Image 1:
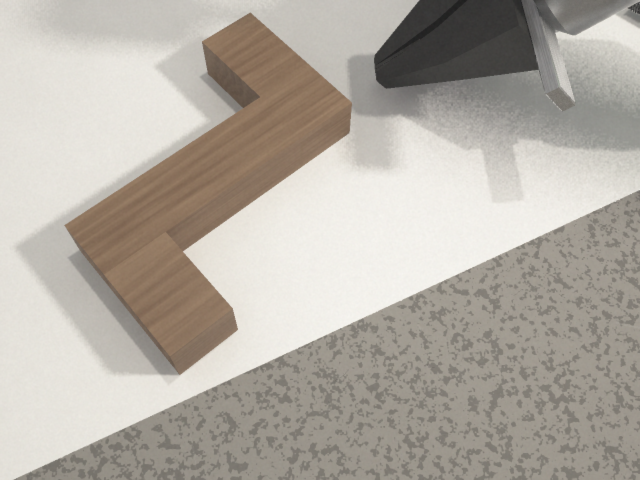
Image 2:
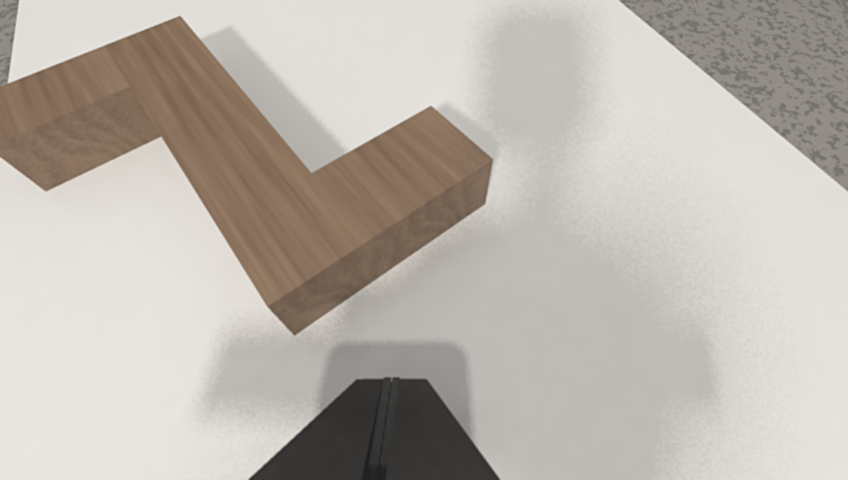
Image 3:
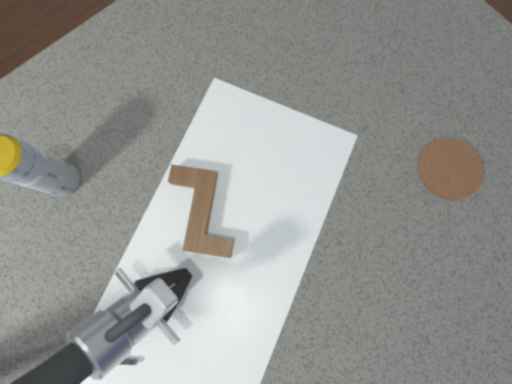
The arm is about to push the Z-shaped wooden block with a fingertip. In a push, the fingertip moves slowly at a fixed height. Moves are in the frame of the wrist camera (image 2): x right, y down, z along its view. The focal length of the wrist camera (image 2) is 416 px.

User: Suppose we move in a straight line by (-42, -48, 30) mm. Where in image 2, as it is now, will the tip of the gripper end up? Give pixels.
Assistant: (265, 198)

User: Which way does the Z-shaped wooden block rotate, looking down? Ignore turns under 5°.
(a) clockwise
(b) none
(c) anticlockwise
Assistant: b
